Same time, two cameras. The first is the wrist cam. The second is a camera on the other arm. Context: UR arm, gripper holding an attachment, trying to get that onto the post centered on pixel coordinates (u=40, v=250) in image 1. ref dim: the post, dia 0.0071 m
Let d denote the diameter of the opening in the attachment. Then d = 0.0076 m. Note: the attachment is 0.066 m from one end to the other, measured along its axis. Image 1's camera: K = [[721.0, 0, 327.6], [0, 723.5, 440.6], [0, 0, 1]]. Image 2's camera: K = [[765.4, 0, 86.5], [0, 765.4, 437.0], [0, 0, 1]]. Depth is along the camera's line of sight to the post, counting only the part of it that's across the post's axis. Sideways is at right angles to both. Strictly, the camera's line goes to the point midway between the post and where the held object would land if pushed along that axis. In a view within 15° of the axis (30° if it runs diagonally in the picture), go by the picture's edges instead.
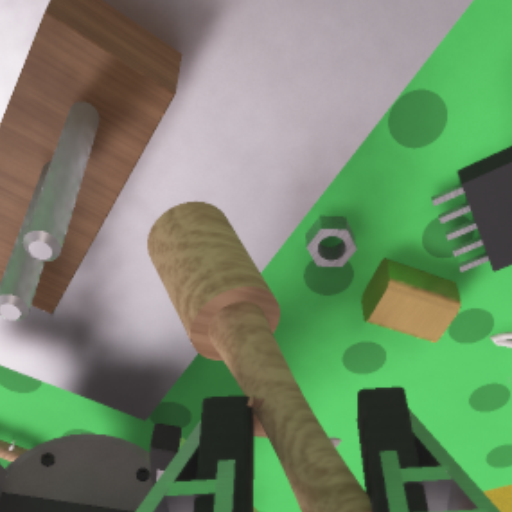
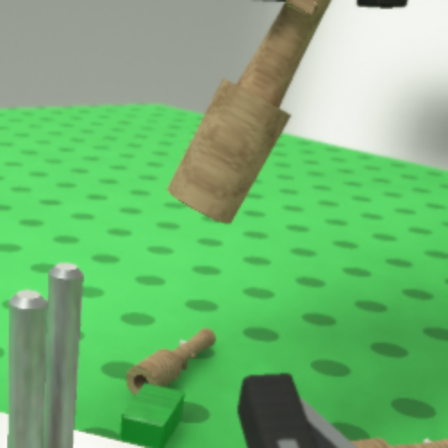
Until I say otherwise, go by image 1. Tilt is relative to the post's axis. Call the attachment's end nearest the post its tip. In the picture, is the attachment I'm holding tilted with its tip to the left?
Yes
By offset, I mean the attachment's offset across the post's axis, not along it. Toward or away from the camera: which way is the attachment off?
Toward the camera
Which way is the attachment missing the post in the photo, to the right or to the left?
It's missing it to the right.
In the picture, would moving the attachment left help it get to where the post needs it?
Yes
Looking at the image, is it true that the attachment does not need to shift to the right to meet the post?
Yes
